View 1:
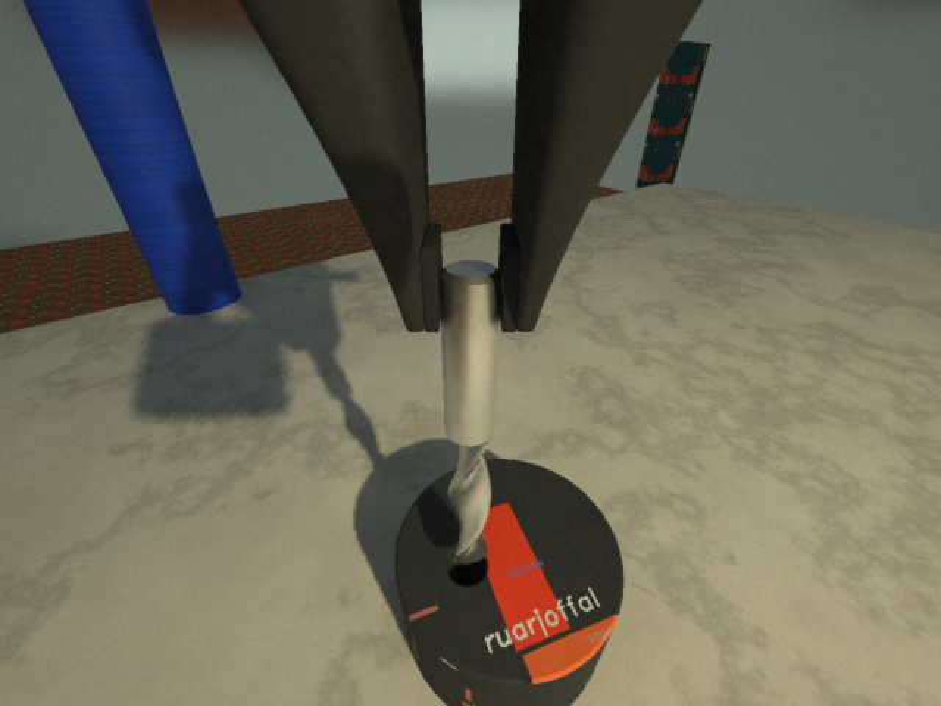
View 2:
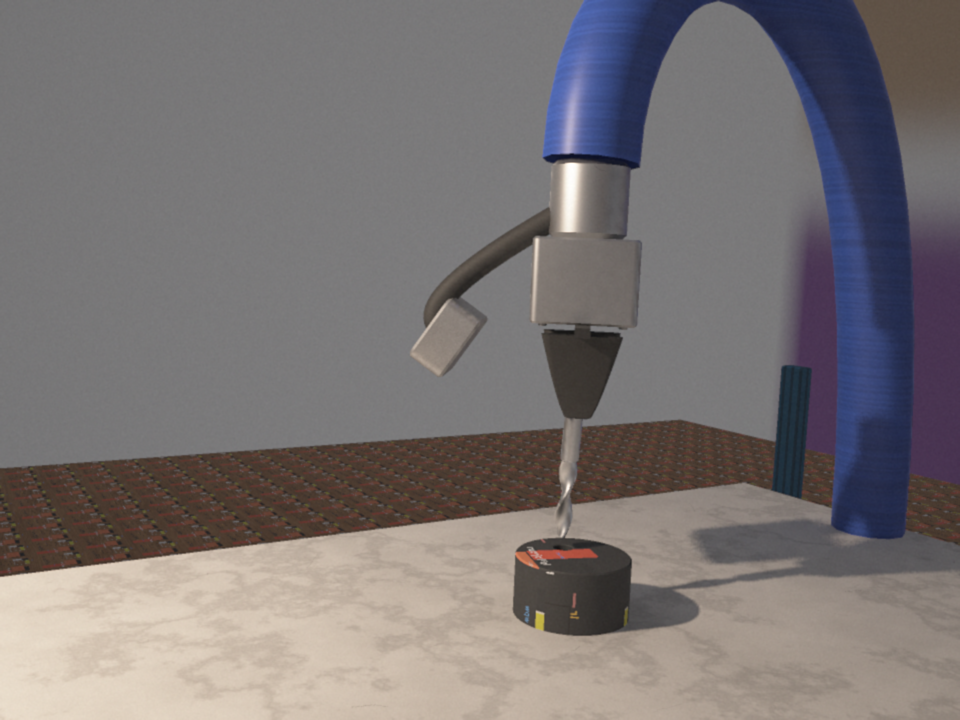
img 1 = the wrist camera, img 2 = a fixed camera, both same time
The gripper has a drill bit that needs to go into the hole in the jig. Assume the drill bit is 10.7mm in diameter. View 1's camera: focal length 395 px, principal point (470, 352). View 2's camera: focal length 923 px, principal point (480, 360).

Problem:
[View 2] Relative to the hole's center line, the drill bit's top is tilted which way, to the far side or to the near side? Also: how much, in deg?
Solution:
0°
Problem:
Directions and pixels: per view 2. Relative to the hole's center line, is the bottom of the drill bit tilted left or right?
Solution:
Left
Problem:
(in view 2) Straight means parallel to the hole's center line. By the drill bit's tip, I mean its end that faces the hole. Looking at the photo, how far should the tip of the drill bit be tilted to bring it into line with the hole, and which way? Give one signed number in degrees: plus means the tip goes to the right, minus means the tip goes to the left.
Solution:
3°
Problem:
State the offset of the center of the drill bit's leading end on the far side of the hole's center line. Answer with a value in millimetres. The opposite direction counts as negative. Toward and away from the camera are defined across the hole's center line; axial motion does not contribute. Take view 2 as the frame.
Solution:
0
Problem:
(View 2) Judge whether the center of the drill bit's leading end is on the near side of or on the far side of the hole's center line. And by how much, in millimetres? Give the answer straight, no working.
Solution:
0 mm
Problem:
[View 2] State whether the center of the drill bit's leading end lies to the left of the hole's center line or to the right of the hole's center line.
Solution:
Left
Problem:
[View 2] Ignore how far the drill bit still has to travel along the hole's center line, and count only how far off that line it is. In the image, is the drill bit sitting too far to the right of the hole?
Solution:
No
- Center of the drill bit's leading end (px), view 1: (468, 555)
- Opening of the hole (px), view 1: (467, 564)
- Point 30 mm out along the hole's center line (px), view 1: (466, 499)
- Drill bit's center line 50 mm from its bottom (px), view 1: (469, 413)
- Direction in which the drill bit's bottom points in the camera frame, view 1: [-0.01, 0.86, 0.51]
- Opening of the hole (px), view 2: (563, 547)
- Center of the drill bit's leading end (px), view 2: (561, 534)
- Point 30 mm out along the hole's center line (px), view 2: (565, 498)
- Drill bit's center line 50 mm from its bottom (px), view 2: (570, 452)
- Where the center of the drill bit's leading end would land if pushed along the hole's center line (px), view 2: (560, 547)
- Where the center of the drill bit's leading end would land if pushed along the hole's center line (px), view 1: (468, 569)
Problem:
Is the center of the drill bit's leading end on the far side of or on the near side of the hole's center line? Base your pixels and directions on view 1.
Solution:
Near side
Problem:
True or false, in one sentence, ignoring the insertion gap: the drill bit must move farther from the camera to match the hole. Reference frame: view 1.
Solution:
True, it must move farther from the camera.
